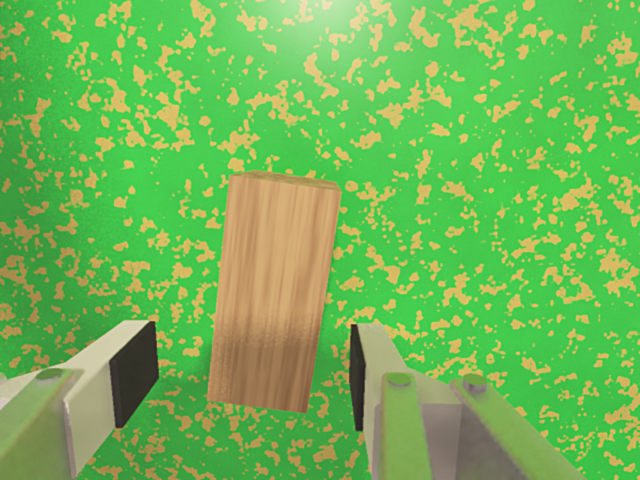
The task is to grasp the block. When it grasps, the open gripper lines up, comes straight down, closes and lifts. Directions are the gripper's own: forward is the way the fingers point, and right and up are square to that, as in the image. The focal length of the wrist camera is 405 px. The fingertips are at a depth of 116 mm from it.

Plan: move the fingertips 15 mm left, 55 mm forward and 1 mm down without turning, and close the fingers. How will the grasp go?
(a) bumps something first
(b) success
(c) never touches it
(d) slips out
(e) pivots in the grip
a
